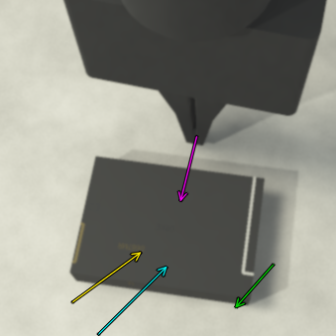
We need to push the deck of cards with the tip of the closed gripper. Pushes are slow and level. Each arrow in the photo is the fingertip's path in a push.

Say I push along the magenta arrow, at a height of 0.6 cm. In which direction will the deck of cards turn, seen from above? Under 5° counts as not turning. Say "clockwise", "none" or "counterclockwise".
none
